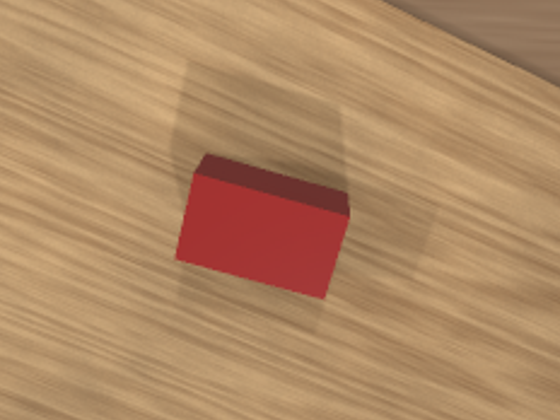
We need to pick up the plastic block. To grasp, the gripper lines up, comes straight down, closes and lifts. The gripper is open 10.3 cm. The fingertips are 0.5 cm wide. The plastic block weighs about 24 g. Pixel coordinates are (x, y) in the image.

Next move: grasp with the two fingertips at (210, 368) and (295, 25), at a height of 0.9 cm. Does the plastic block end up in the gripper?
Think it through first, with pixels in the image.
Way in: clear.
The fingers overlap it by 1.6 cm from their tips.
Width at the pads: 2.3 cm
Once gripped, the pads press on it head-on.
Weight: about 24 g
Center of mass: (263, 225), 0.5 cm horizontally from the middle of where it's gripped
The pads can hold that.
Answer: Yes
